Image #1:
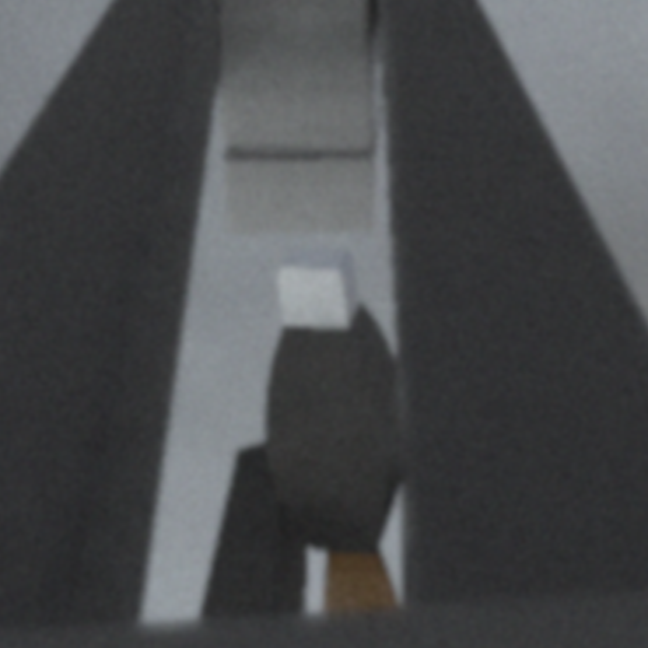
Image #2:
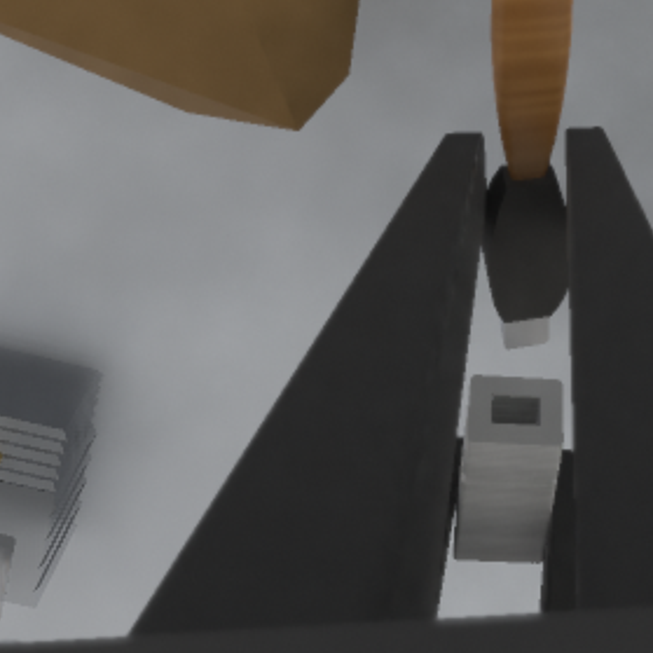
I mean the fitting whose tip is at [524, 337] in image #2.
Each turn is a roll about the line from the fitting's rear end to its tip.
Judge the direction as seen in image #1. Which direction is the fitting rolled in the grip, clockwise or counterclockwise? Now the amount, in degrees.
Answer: clockwise, 11.1°
